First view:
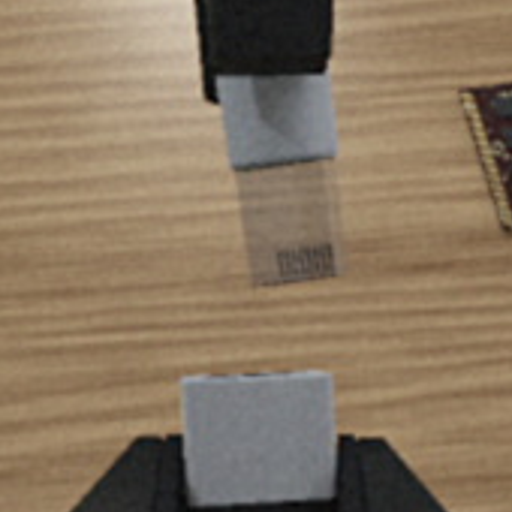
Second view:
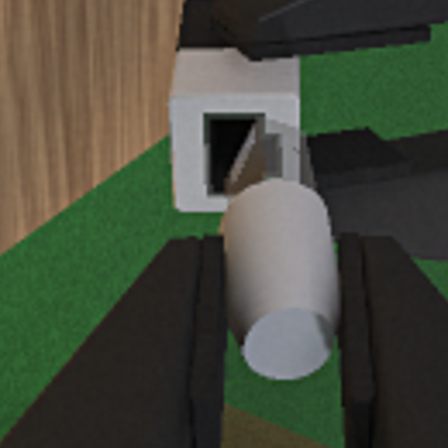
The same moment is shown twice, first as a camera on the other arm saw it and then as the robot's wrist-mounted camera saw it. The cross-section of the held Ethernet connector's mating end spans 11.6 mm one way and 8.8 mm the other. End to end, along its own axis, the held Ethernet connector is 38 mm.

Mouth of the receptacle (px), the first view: (252, 374)
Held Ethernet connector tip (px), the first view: (300, 279)
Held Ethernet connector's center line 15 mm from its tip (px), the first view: (284, 164)
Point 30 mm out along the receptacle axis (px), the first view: (241, 149)
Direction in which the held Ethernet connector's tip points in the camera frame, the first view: [0.14, 0.98, 0.16]
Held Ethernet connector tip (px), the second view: (264, 155)
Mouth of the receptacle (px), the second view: (235, 155)
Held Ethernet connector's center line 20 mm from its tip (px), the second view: (276, 247)
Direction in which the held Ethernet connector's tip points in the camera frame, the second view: [-0.09, -0.61, 0.78]
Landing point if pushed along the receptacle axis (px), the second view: (265, 114)
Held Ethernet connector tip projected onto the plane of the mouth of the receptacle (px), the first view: (305, 373)
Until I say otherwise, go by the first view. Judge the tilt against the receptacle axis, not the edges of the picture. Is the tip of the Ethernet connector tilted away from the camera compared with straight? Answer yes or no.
yes
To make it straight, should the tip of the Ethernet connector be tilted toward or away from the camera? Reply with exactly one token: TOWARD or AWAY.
TOWARD
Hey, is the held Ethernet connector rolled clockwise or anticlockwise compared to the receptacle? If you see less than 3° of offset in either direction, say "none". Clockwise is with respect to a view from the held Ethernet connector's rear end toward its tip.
Clockwise
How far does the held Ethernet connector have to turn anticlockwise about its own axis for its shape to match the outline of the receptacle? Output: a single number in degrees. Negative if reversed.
24
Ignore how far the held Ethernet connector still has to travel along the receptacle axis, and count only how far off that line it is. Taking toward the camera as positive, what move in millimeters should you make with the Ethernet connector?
-3.6 mm
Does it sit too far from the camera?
No.
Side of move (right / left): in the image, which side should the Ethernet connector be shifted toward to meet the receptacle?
Left
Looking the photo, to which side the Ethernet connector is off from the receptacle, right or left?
Right
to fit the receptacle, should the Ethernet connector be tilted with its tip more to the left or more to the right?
left
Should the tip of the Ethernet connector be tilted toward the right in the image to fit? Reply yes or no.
no
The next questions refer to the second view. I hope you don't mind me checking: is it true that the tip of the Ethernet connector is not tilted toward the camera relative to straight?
No
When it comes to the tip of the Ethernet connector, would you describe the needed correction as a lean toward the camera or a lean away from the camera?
Away
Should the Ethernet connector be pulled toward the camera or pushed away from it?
pushed
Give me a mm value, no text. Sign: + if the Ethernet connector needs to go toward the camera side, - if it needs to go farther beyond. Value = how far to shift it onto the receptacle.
-6.8
